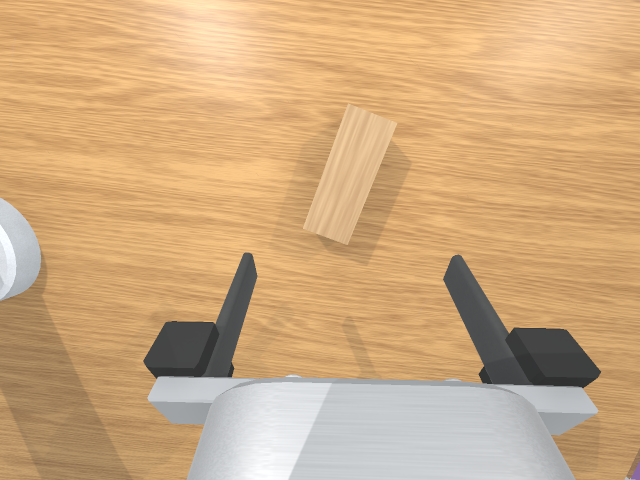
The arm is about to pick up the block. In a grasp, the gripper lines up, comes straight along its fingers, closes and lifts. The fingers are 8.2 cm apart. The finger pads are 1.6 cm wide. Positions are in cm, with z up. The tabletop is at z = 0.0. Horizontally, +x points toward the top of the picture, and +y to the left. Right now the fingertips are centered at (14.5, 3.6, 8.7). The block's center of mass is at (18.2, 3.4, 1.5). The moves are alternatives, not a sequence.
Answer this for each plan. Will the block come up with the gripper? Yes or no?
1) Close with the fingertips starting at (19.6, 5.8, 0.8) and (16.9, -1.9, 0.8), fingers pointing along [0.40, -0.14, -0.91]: Yes
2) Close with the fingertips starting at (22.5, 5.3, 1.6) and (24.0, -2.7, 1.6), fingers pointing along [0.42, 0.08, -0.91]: No
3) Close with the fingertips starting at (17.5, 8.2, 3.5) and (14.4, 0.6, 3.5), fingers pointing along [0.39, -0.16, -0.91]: No
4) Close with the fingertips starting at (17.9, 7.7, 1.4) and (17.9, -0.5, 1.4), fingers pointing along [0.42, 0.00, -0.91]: Yes
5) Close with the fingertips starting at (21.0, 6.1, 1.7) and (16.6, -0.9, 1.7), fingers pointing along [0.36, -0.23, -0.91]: Yes
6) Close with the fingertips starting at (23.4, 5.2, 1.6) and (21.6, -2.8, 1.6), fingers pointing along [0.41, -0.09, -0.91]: Yes
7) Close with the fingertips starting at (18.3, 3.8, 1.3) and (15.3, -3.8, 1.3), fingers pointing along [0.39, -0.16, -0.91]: No
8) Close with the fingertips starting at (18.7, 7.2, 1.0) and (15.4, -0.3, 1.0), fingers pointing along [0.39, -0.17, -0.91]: Yes
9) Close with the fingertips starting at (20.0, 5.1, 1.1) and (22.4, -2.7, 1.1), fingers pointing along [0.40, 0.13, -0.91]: No
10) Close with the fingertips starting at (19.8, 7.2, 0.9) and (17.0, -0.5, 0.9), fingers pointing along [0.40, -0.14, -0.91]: Yes
